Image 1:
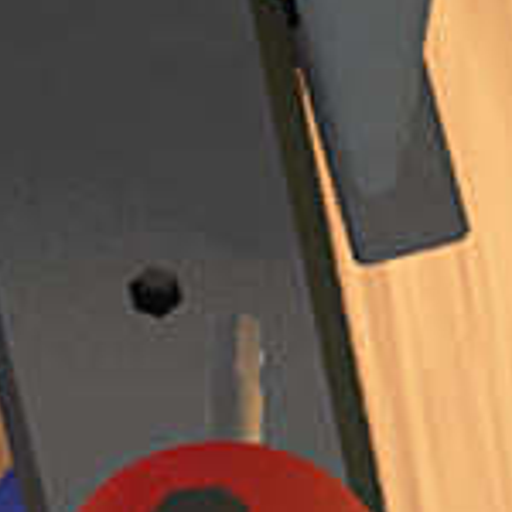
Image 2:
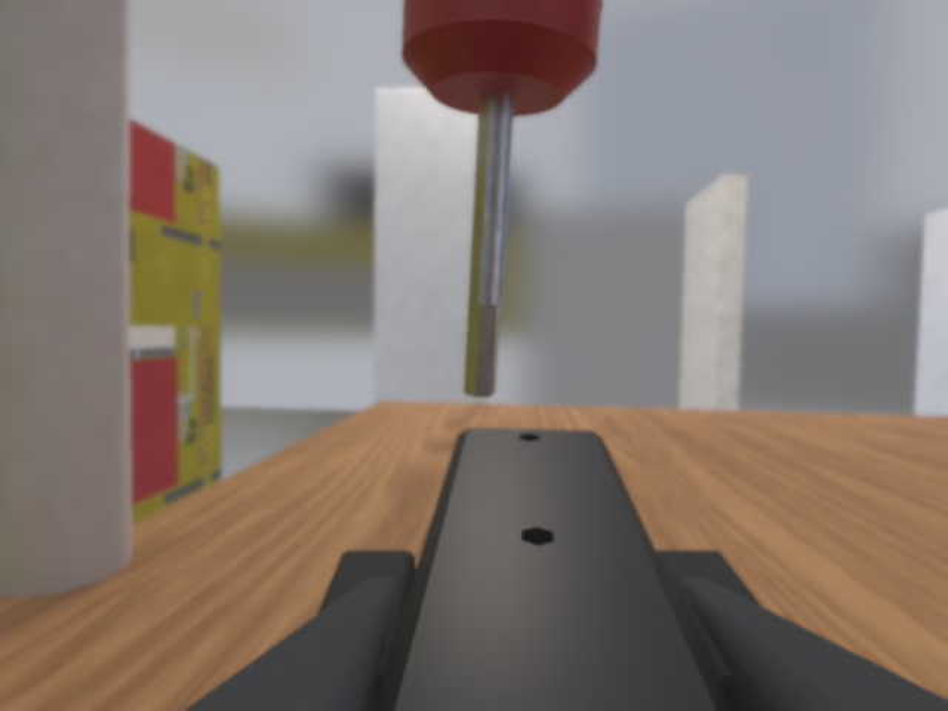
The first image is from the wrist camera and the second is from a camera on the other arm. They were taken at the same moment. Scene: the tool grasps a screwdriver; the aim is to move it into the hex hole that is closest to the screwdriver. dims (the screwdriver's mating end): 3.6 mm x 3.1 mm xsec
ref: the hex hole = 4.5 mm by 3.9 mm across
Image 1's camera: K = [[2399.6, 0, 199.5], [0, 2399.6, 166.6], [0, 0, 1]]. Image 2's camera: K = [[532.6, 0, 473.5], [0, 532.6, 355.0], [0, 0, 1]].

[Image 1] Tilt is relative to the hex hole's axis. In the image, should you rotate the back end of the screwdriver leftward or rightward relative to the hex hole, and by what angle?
Rightward, 2.2°
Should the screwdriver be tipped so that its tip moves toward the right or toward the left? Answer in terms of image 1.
Its tip should move toward the left.
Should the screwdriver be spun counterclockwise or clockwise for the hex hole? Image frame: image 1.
Counterclockwise
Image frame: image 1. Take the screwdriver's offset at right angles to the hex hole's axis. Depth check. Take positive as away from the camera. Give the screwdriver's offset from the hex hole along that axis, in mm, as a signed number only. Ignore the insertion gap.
-4.2
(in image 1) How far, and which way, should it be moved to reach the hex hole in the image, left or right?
6.2 mm left
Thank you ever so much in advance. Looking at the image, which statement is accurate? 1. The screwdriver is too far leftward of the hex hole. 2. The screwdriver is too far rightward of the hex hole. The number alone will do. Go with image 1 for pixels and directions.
2
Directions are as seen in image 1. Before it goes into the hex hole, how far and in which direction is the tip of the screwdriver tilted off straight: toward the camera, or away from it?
3.3° toward the camera
